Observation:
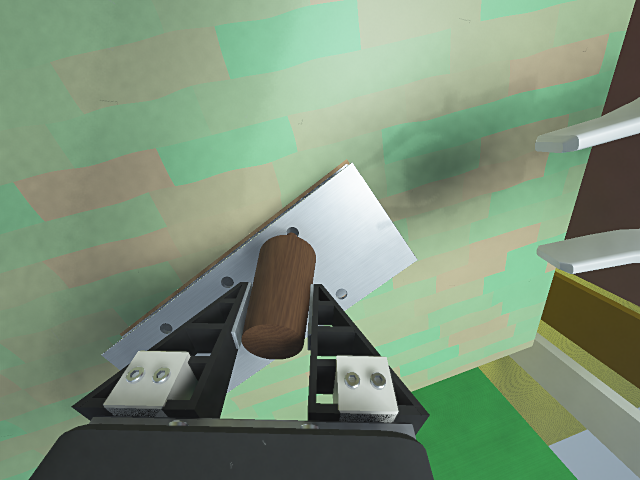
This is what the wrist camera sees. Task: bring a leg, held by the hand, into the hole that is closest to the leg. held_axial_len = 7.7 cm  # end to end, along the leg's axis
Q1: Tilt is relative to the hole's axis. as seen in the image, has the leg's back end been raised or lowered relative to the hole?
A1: it's been lowered.

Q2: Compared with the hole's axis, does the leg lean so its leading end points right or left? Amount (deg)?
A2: 4 deg right

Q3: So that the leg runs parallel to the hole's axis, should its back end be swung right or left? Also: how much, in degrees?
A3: 4 deg right
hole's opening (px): [292, 233]
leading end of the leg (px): [291, 237]
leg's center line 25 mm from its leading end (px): [287, 261]
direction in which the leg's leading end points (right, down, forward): [0.00, -0.58, 0.82]

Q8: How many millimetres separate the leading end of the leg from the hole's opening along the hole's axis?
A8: Can't tell exactly from nearly end-on: about 6 to 24 mm. A look from the side would settle it.
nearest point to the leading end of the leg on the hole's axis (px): [291, 237]
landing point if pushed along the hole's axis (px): [292, 233]
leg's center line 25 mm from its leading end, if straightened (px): [289, 247]
